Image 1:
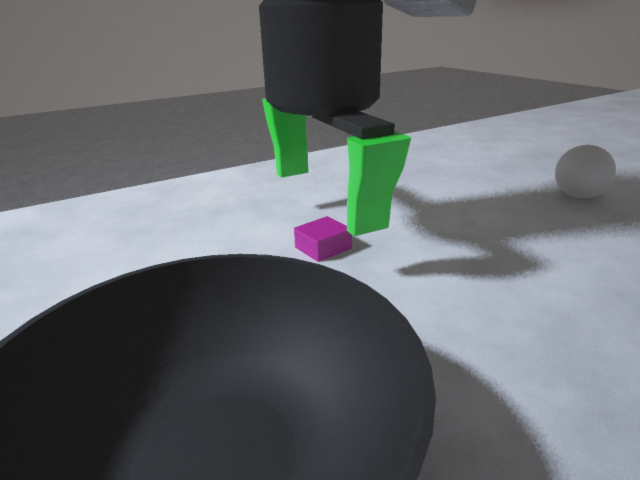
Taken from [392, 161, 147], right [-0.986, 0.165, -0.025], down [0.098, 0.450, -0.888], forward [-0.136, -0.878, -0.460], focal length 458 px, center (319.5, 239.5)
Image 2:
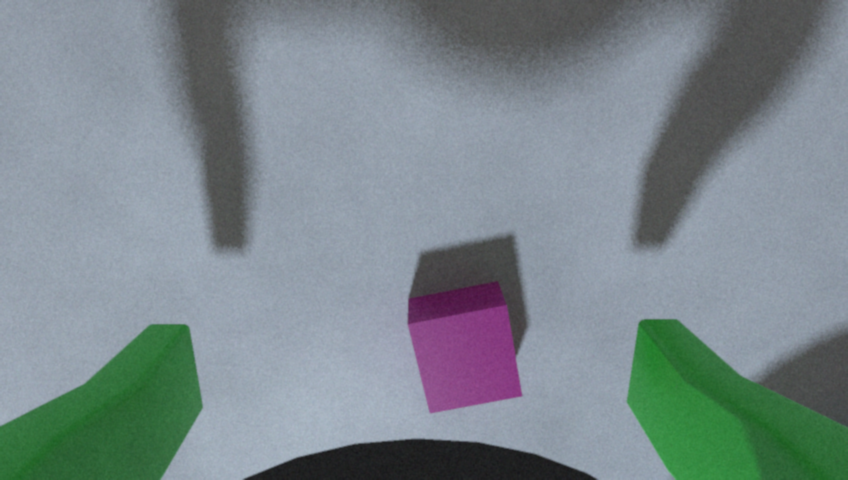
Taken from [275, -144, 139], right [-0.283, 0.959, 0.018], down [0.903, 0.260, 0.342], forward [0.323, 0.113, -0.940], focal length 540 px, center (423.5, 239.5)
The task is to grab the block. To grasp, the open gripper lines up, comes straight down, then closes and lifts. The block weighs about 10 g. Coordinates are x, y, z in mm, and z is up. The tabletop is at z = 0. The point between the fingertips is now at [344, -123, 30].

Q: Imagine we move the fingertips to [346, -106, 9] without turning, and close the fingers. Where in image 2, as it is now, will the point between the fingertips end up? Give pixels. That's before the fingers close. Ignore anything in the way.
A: [473, 344]

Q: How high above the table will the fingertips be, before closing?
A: 9 mm

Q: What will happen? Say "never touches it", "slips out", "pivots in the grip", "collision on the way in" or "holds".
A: holds
